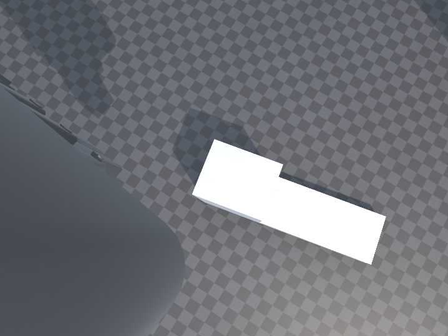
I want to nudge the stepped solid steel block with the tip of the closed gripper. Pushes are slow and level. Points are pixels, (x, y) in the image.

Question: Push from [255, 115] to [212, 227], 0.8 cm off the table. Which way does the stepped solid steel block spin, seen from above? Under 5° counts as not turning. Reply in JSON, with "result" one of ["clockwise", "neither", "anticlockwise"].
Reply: {"result": "anticlockwise"}
